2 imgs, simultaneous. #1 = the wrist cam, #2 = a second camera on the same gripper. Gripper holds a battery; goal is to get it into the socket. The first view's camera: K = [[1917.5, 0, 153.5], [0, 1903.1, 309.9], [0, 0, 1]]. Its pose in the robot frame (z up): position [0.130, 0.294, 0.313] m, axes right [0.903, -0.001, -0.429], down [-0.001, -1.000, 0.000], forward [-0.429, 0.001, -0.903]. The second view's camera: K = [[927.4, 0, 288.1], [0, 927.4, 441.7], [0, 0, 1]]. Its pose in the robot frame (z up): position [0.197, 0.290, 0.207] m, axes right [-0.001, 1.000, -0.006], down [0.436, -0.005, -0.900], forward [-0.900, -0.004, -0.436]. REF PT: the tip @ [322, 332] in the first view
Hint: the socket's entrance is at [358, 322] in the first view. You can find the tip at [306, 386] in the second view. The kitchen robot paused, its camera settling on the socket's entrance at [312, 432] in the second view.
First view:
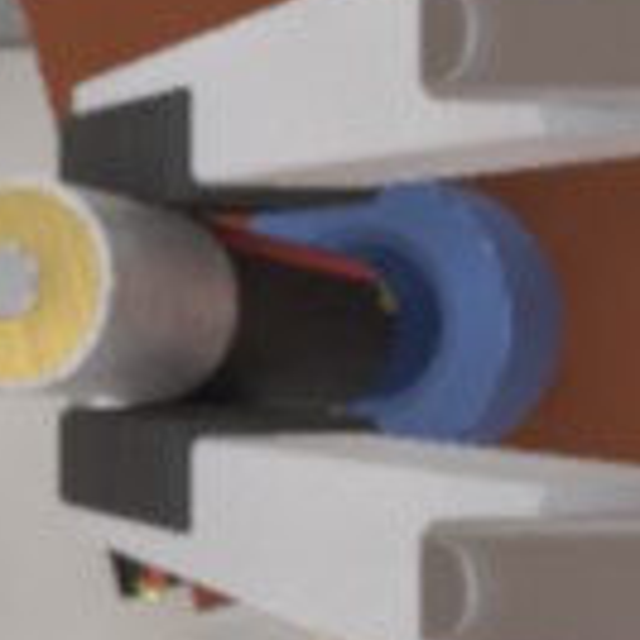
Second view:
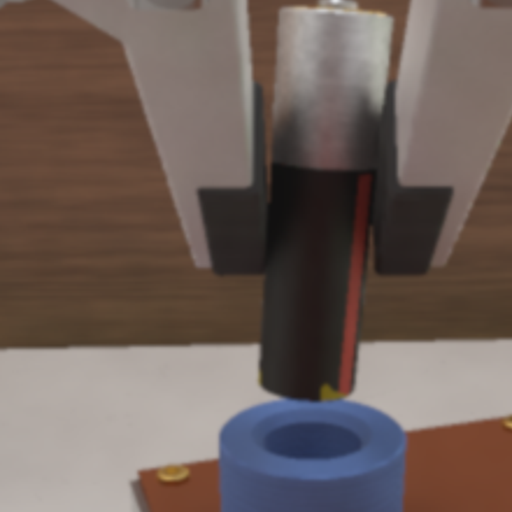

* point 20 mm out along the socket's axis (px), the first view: [276, 323]
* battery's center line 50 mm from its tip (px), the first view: [13, 283]
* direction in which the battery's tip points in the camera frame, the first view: [0.48, 0.07, 0.88]
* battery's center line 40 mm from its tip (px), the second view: [329, 96]
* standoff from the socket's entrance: 7.0 mm
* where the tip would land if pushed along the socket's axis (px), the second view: [306, 430]
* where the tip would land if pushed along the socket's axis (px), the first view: [349, 332]

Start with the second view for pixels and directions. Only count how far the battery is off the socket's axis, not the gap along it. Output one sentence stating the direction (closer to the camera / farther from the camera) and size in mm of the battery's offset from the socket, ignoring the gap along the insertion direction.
The battery is 0.8 mm farther from the camera.

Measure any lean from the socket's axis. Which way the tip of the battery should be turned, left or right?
It should be turned to the right.

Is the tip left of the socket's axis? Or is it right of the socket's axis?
left

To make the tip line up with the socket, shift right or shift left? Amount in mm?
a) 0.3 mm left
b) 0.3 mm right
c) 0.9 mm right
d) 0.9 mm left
c

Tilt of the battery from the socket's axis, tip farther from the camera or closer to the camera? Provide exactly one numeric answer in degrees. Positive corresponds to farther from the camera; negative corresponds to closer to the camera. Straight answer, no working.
-3

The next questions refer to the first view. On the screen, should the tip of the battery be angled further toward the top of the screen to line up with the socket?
Yes

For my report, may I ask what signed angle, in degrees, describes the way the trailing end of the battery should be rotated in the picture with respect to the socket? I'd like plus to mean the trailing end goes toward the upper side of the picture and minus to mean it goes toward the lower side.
-4°
